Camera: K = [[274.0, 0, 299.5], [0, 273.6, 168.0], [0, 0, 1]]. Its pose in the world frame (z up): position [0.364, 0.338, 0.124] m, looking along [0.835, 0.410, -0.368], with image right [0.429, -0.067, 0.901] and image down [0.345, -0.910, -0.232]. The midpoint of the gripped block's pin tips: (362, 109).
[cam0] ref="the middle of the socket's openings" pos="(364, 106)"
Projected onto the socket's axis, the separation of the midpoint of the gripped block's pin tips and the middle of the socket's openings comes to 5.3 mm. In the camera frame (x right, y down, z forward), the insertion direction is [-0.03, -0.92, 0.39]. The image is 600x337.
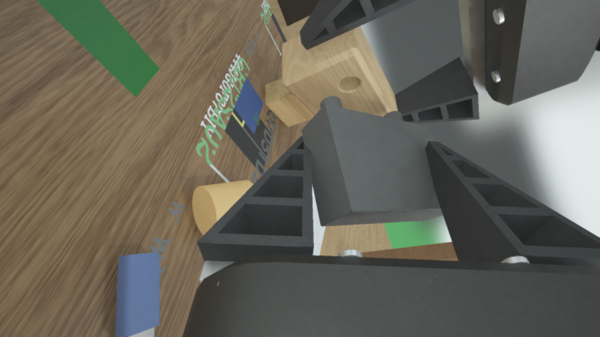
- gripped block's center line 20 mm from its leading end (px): (375, 149)
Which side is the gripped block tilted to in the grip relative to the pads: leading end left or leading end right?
left
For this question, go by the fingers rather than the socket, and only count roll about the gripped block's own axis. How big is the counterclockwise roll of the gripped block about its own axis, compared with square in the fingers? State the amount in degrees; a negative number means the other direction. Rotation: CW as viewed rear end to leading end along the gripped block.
-28
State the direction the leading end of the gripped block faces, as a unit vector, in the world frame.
[-0.05, 0.99, -0.09]
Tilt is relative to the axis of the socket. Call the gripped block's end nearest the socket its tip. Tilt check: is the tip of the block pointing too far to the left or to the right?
left
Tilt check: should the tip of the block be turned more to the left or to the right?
right
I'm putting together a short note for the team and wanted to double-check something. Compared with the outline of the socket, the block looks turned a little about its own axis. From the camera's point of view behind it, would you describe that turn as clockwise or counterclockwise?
Counterclockwise
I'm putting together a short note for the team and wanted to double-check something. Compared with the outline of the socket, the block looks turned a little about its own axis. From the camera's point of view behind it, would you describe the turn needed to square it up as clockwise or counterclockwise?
Clockwise
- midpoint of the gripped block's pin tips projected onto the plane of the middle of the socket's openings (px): (361, 99)
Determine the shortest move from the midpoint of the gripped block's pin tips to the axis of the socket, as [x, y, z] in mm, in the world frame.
[6.0, 0.0, 0.0]
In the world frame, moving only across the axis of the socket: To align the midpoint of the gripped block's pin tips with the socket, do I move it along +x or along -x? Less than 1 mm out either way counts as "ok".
+x
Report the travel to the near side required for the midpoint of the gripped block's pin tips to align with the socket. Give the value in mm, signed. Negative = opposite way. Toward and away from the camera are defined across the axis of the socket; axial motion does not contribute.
-6
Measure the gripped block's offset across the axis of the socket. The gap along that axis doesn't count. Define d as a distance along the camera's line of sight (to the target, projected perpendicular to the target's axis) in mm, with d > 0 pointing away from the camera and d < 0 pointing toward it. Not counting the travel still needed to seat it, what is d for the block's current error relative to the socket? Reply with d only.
-6
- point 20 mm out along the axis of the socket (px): (370, 144)
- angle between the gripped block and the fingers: 27°
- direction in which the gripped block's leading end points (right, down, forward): [-0.17, -0.90, 0.40]
